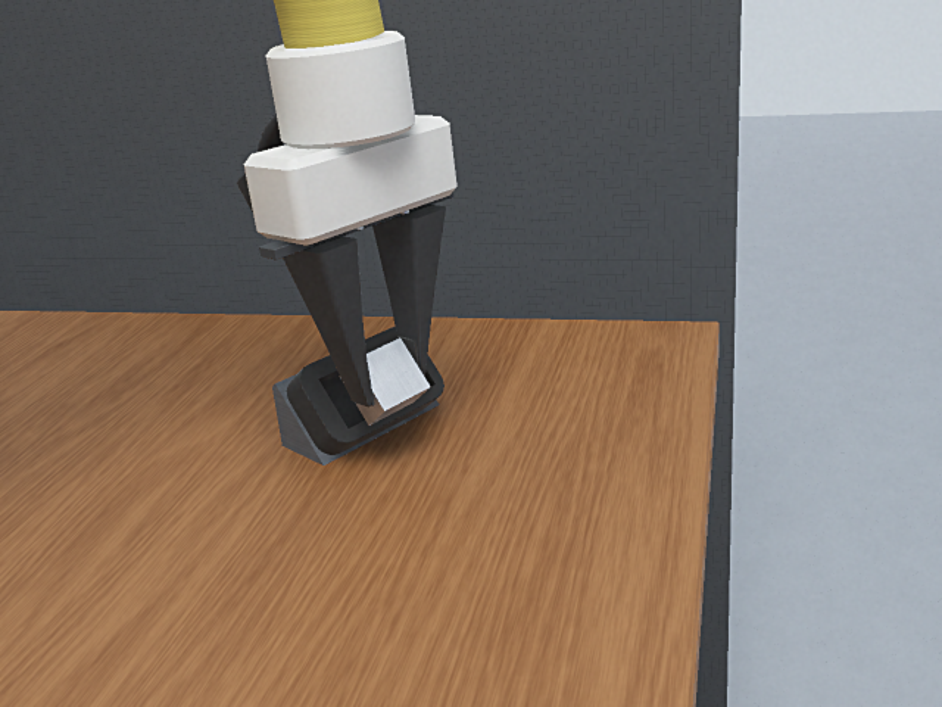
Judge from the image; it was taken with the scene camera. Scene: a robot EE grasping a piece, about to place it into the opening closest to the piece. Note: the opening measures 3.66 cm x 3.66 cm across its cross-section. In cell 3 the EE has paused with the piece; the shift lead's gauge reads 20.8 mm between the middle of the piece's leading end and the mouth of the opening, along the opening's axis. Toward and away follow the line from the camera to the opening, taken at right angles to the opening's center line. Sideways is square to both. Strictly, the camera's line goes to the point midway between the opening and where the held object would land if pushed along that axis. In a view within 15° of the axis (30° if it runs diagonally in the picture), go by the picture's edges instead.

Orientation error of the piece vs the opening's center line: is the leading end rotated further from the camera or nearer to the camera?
further
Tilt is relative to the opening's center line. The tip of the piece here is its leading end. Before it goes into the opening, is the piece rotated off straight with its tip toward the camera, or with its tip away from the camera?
It's rotated with its tip away from the camera.
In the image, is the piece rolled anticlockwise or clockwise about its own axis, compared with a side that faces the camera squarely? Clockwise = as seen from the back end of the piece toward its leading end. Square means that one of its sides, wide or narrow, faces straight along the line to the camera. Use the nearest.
clockwise
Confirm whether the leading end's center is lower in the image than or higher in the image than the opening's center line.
lower
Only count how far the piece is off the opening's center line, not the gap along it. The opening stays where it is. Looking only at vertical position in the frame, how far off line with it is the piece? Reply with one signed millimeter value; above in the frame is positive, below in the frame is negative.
-7.5 mm
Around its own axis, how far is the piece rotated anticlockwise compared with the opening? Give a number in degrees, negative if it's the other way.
0
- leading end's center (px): (376, 389)
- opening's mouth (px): (355, 393)
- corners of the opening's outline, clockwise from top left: (318, 379), (362, 358), (391, 406), (348, 428)
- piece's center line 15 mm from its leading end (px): (385, 380)
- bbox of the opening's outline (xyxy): [318, 358, 391, 428]
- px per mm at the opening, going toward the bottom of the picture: 1.6
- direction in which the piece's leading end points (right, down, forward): [-0.42, 0.38, 0.82]
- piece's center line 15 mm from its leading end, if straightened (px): (387, 379)
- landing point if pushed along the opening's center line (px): (362, 402)
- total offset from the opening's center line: 7.5 mm
